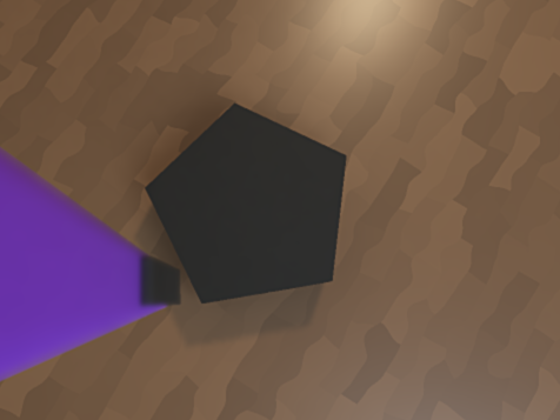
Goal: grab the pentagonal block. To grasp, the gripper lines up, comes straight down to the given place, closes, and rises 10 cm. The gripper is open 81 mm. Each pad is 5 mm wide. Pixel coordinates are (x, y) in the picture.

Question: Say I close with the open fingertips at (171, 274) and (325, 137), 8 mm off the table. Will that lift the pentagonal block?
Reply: Yes.
